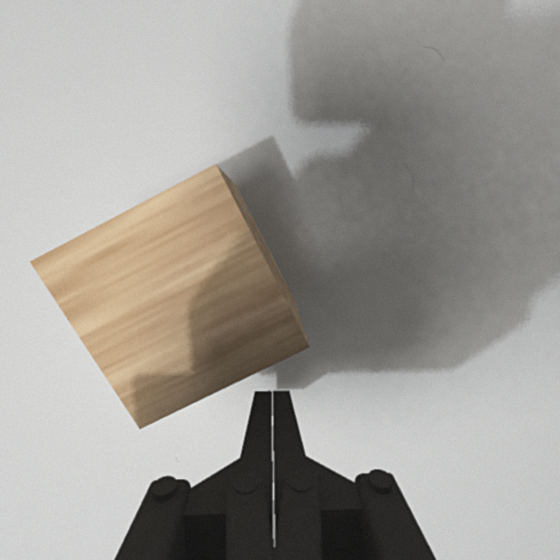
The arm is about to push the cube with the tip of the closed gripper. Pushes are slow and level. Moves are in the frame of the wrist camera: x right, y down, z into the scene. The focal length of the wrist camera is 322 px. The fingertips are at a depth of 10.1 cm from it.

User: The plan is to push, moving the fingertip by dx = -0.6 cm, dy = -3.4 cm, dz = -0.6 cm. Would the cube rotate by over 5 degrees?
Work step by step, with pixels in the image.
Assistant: The push goes from (272, 421) to (252, 314).
In the image, it goes mostly up.
The center of mass is at (197, 286).
The push's line passes right of the center of mass.
Pushing up, right of the center of mass, turns it counterclockwise.
Answer: Yes.

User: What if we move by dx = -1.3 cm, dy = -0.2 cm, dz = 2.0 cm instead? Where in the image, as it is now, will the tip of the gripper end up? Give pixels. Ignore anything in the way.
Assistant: (239, 393)

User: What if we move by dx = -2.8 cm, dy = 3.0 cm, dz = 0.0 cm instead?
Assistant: (181, 515)

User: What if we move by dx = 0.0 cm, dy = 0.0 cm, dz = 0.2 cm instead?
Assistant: (272, 419)
